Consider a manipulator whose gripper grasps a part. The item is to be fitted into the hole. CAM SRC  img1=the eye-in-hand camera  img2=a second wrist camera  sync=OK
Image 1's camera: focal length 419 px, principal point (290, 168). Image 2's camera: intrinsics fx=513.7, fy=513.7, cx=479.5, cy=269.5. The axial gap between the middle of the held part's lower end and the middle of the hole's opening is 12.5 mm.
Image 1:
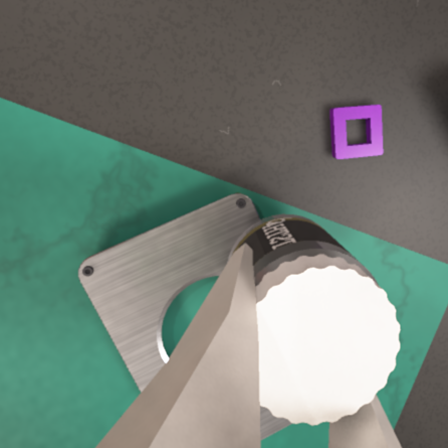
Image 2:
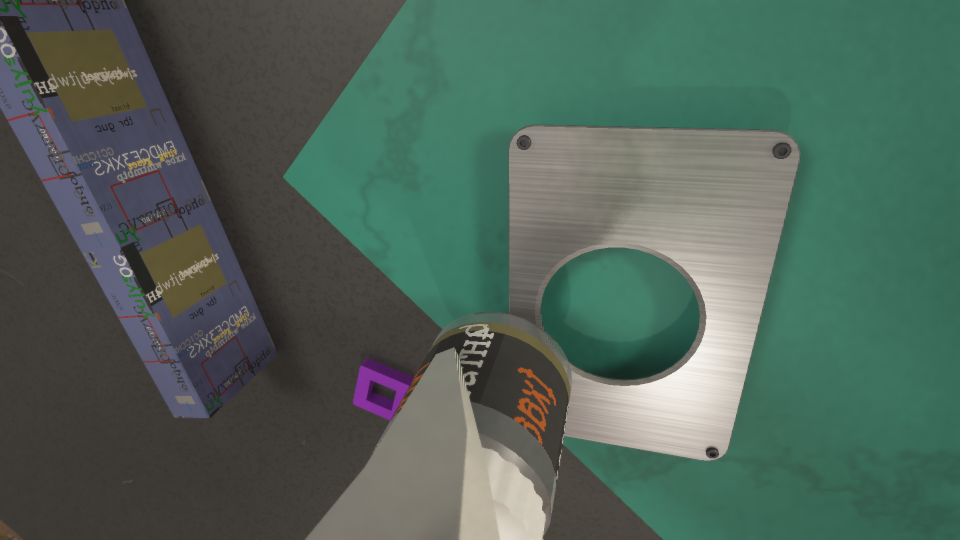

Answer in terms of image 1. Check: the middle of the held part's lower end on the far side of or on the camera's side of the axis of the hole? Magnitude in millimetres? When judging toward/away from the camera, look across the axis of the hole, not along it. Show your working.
Image 1: leading end at (283, 269), hole at (219, 329)
Image 2: leading end at (500, 368), hole at (616, 319)
Let g be the gap along the axis, d the offset away from image 1's camera, and s the offset to the right in image 1
s ≈ 37.4 mm
In image 1 it looks -21.4 mm out along the axis: 0.48 g + 0.86 d - 0.15 s = -21.4
In image 2 it looks 23.2 mm out along the axis: 0.52 g - 0.85 d - 0.12 s = 23.2
Solving: g = 12.1 mm, d = -25.1 mm
So: 25.1 mm to the camera's side
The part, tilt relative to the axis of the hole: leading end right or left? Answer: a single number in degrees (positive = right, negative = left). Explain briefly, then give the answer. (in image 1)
Leading end at (283, 269)
50 mm back along its center line: (307, 316)
If it were straight, that would be at (311, 320)
The difference has a component of 3.1 px left
At about 2.79 px/mm, that's 3.1 / 2.79 = 1.1 mm
Its back end leans asin(1.1 / 50) = 1° that way, so its leading end points right
So: 1
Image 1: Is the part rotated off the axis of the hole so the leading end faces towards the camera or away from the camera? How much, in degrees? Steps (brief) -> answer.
If it were straight, the part would be seen about 24° from end-on
It's seen about 22° from end-on
Its back end leans 24 - 22 = 2° towards the camera, so its leading end points away from the camera
So: 2 degrees away
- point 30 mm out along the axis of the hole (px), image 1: (223, 365)
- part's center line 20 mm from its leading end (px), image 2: (488, 405)
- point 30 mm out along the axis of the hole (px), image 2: (612, 368)
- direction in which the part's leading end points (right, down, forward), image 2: [0.25, -0.47, 0.84]
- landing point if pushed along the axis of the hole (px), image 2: (508, 350)
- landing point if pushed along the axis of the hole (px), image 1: (278, 260)
